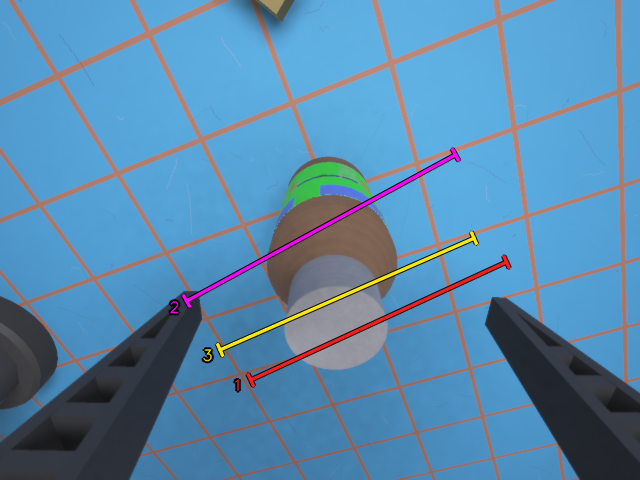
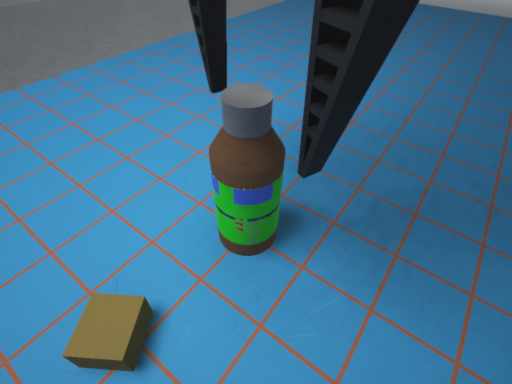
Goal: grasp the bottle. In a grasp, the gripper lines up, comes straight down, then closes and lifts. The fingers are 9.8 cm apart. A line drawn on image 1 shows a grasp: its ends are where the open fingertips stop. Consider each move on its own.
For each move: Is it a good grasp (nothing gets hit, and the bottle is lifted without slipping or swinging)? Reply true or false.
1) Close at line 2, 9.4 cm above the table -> false
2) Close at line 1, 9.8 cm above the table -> false
